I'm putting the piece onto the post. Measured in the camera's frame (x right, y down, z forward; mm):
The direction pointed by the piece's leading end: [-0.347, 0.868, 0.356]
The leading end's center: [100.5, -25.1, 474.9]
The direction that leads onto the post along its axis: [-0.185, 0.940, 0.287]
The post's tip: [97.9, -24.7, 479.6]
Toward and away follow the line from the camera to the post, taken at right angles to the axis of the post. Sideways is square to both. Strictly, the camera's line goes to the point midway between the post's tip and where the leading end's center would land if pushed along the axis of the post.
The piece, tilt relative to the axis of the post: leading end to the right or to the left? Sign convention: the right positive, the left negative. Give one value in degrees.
-11

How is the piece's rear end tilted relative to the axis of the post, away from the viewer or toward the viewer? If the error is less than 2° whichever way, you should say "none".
toward

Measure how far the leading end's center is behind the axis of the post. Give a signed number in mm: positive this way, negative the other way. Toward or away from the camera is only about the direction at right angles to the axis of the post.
-3.7

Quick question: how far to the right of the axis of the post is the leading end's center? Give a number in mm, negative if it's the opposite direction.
+3.2
